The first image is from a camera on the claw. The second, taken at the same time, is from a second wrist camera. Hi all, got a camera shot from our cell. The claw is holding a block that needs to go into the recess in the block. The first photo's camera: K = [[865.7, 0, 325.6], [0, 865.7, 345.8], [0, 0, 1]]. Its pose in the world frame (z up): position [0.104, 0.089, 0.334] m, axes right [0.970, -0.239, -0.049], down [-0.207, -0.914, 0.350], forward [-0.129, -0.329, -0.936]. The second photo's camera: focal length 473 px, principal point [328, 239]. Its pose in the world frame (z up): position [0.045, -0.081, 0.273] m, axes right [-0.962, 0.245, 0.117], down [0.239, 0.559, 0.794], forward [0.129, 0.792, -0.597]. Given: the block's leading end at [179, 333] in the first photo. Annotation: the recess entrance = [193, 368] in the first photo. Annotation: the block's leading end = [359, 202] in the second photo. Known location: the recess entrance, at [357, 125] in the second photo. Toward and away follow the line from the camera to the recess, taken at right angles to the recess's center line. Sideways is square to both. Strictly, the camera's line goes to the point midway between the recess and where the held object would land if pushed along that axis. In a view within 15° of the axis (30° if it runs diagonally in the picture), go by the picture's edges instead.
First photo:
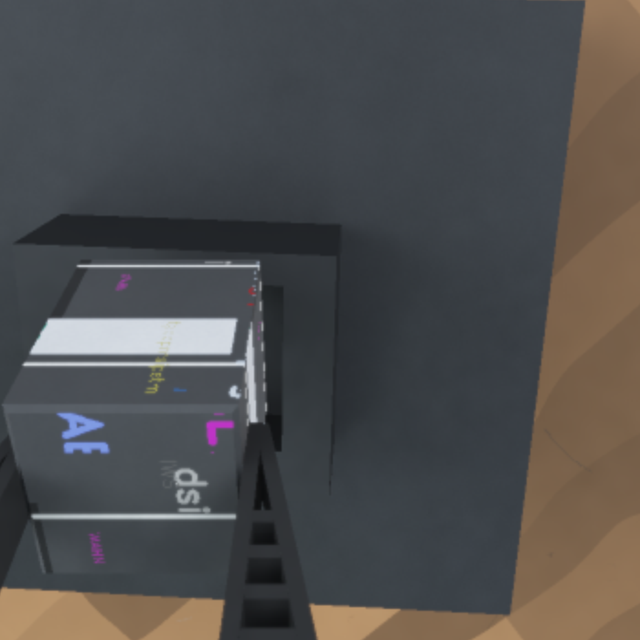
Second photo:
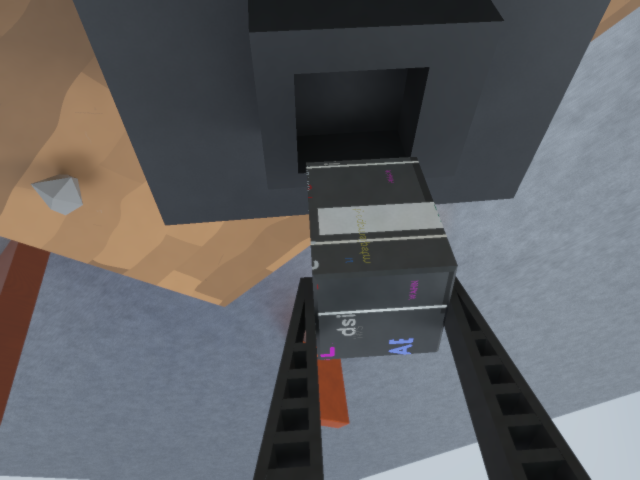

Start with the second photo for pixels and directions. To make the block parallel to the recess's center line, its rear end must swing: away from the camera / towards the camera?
away
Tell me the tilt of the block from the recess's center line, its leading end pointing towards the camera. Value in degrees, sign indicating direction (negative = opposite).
-12
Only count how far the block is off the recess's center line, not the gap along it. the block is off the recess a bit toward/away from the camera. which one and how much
away, 15 mm
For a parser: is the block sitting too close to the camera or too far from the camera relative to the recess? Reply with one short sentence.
It is too far from the camera.
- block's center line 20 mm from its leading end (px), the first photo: [163, 389]
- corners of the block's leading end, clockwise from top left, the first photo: [88, 261], [255, 261], [262, 399], [110, 399]
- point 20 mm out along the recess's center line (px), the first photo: [175, 403]
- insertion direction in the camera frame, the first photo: [0.05, -0.35, 0.94]
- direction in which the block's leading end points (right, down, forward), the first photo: [0.00, -0.53, 0.85]
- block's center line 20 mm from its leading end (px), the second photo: [367, 241]
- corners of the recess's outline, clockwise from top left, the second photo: [293, 74], [429, 66], [408, 165], [298, 173]
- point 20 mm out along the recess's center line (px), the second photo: [367, 167]
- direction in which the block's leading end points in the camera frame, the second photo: [-0.06, -0.67, 0.74]
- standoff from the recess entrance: 20 mm
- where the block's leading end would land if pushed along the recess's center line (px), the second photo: [351, 160]
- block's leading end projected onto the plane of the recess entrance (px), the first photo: [198, 303]
